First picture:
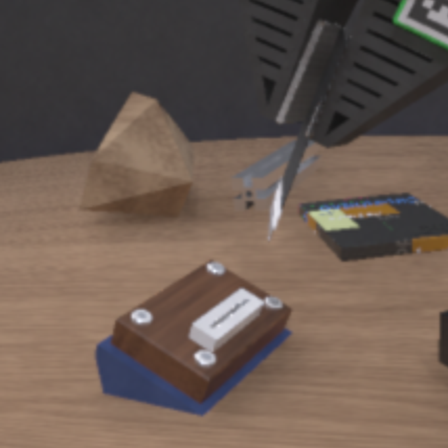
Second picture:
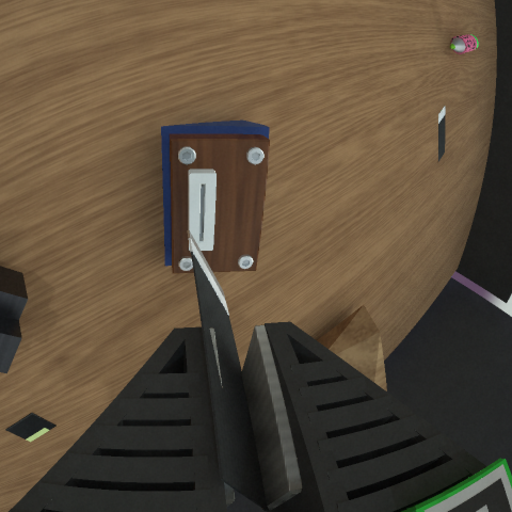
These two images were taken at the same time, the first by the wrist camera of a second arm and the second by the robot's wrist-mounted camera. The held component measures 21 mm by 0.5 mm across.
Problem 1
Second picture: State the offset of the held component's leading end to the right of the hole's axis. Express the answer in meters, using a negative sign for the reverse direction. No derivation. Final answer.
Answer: -0.0022
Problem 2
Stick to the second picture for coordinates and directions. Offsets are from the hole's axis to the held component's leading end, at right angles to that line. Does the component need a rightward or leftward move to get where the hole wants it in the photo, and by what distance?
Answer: Rightward, 2.2 mm
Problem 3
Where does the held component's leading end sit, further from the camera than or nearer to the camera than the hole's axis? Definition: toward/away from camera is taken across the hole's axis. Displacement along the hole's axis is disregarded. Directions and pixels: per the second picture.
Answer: nearer
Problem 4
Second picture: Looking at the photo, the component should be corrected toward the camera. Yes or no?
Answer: No
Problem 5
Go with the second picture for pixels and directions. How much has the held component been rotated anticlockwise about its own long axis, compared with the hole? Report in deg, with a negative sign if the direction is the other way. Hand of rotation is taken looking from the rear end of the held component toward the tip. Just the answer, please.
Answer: 27
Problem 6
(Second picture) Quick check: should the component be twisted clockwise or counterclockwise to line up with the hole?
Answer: clockwise
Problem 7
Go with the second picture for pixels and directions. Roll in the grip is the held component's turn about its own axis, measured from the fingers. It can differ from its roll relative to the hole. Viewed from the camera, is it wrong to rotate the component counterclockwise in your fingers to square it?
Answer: Yes
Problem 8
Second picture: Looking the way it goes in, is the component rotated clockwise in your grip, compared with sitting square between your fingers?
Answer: No
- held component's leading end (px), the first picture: (270, 224)
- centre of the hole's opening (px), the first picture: (230, 312)
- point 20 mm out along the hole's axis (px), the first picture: (249, 260)
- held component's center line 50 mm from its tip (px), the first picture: (334, 59)
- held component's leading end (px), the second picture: (206, 262)
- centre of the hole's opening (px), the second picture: (202, 214)
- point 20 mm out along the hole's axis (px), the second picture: (209, 241)
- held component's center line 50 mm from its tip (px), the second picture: (242, 453)
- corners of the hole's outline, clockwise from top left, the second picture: (200, 184), (204, 184), (203, 241), (199, 241)
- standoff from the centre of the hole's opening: 0.0352 m
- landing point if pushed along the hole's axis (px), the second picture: (194, 207)
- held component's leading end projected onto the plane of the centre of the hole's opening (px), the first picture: (233, 320)
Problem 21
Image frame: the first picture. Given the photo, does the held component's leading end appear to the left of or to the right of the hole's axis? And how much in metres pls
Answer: right, 0.0019 m
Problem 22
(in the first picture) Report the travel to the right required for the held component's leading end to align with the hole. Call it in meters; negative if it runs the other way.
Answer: -0.0019
